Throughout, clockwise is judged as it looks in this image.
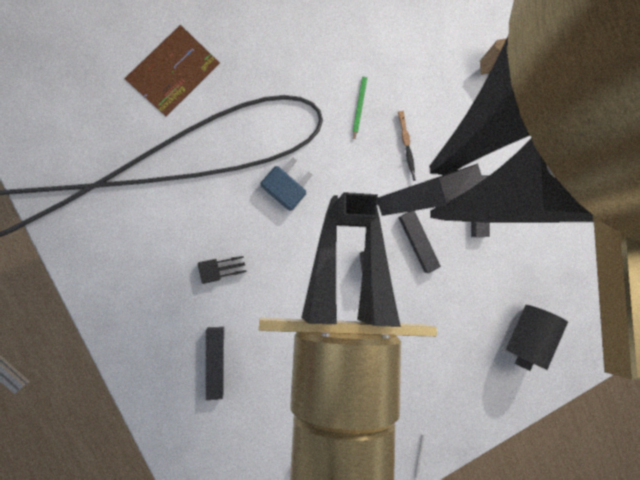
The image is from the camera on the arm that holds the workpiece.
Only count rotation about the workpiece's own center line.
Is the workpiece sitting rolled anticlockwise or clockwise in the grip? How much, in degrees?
anticlockwise, 22°
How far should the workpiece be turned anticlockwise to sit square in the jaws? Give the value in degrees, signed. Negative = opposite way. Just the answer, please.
-22
